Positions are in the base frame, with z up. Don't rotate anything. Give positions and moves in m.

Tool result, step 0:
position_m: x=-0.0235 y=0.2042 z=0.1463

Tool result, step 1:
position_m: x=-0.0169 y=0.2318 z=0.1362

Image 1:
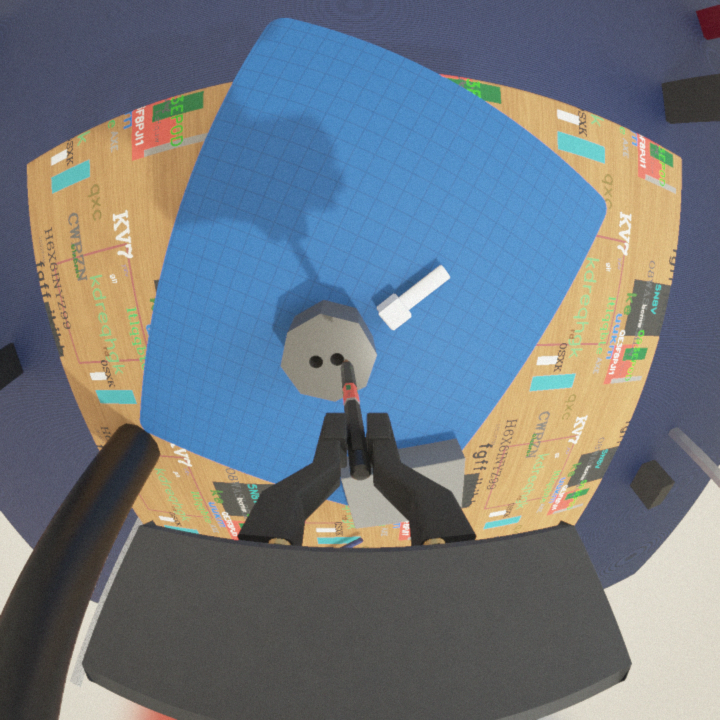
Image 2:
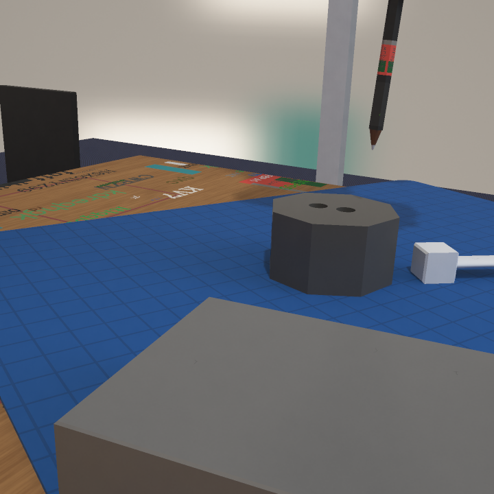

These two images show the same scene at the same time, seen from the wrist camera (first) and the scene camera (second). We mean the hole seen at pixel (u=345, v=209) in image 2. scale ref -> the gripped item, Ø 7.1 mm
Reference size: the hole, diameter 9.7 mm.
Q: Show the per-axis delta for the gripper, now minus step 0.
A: x=0.0066 y=0.0276 z=-0.0101

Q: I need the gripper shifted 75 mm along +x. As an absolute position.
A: x=0.0581 y=0.2318 z=0.1362
